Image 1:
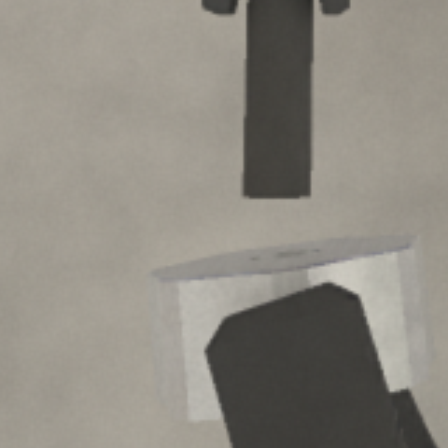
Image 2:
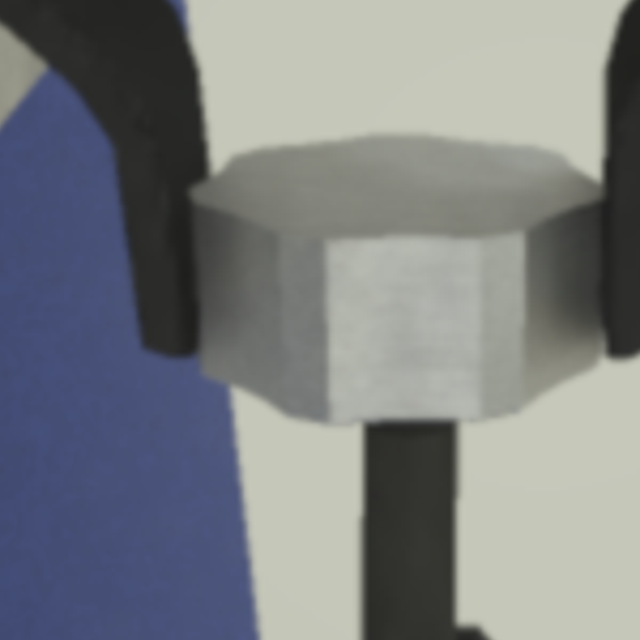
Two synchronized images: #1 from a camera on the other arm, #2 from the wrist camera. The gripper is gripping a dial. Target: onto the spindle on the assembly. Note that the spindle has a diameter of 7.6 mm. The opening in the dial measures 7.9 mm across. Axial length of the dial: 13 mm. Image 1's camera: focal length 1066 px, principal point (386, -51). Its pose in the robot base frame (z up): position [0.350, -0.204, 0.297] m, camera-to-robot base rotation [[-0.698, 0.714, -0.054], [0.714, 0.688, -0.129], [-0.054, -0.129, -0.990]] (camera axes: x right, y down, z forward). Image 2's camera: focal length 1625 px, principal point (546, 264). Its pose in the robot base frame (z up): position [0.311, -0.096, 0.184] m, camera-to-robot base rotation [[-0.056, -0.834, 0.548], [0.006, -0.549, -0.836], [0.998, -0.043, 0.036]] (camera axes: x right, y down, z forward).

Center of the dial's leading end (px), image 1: (286, 254)
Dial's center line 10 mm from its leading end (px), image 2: (400, 224)
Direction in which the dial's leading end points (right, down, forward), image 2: [-0.02, 0.95, 0.31]
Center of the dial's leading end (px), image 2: (402, 348)
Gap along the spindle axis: 6.2 mm
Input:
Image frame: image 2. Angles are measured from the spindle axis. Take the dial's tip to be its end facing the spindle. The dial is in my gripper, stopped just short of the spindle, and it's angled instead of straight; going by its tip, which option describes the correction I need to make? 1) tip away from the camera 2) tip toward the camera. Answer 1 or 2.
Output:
2
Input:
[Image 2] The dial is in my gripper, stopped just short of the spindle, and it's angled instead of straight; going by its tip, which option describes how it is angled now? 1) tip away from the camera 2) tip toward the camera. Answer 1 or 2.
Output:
1
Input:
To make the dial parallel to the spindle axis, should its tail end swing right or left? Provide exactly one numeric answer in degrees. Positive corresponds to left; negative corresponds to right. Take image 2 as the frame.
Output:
-1.0
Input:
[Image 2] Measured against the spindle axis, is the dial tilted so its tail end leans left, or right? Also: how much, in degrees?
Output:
1.0 degrees left
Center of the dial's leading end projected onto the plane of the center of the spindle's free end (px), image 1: (287, 196)
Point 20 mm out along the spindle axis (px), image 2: (412, 169)
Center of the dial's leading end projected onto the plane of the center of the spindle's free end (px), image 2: (401, 426)
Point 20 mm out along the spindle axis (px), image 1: (273, 389)
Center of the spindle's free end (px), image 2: (410, 422)
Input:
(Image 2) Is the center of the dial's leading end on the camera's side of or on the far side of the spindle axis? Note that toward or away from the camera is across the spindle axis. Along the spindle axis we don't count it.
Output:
Camera's side
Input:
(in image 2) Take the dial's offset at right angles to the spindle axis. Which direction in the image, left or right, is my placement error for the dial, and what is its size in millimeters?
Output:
Left, 0.7 mm
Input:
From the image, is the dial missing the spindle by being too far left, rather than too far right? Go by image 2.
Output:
Yes
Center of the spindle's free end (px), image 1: (276, 197)
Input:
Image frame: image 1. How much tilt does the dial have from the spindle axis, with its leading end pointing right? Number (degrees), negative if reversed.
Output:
-7.0
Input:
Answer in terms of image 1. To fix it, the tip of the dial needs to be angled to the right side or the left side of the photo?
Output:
It needs to be angled to the right side.
